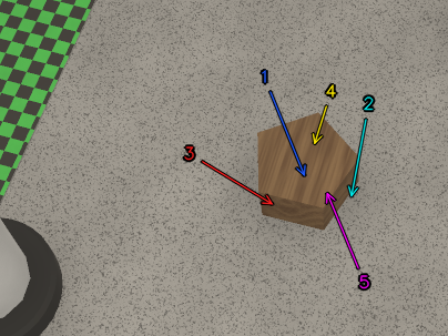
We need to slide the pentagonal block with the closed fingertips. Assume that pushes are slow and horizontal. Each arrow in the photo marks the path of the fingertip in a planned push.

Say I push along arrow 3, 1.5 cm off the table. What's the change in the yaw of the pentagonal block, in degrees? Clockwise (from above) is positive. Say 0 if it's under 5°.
-32
